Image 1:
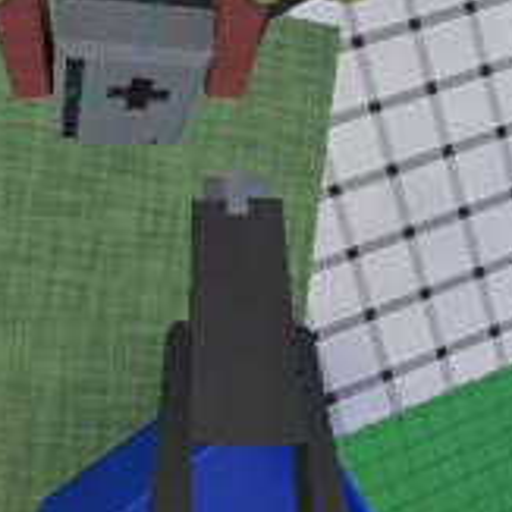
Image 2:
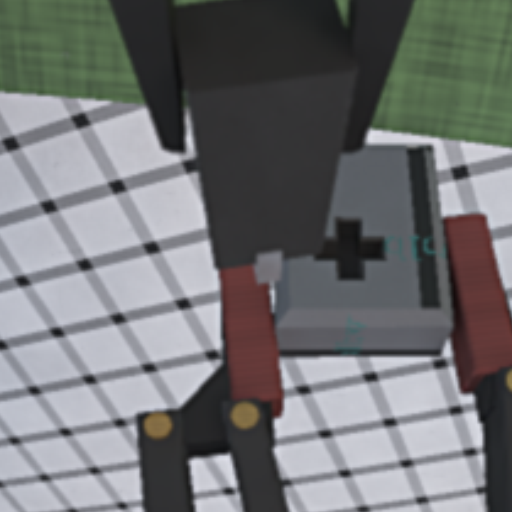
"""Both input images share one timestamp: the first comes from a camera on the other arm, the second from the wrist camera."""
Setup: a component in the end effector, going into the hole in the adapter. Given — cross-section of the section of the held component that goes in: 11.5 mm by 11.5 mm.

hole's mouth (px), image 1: [138, 94]
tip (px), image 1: [233, 179]
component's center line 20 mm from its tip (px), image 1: [237, 283]
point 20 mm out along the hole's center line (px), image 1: [138, 180]
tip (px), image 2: [262, 250]
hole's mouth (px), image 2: [349, 248]
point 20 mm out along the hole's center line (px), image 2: [359, 187]
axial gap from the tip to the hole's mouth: 25.1 mm
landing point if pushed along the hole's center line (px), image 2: [262, 322]
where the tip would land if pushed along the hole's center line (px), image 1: [228, 61]
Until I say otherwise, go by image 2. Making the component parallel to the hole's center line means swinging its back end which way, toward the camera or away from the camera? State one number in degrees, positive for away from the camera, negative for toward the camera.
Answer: 0
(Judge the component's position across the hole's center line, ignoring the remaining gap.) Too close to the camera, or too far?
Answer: Too close.
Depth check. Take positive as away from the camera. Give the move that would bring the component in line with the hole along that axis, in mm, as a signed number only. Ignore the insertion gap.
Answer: +16.2
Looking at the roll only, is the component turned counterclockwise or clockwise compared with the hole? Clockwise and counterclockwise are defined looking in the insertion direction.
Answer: counterclockwise
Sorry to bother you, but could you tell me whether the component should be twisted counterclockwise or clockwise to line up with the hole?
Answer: Clockwise
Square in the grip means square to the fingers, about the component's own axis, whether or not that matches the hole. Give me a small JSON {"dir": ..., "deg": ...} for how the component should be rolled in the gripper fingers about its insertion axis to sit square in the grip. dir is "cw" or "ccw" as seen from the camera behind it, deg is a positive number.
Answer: {"dir": "cw", "deg": 10}
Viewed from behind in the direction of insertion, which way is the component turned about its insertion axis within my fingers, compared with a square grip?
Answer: Anticlockwise
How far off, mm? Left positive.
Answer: 14.2 mm
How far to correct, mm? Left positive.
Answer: -14.2 mm
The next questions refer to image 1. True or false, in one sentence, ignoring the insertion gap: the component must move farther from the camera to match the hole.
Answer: True, it must move farther from the camera.
